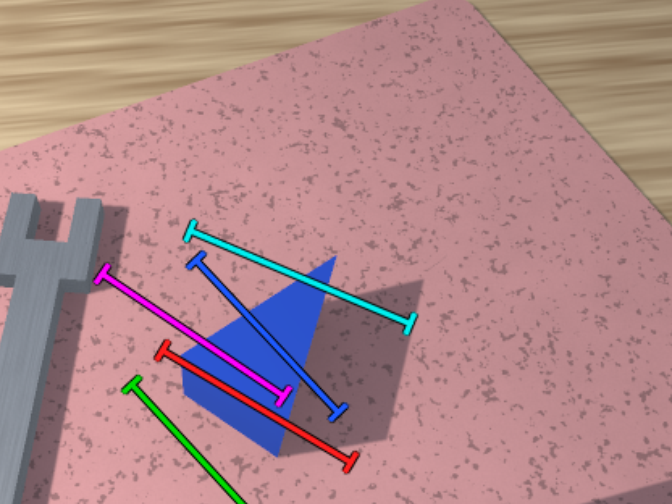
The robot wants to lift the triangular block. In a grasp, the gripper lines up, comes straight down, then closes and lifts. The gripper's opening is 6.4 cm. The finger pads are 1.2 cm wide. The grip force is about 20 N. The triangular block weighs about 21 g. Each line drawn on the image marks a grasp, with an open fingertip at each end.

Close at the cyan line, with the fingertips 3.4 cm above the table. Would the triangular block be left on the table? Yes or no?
Yes
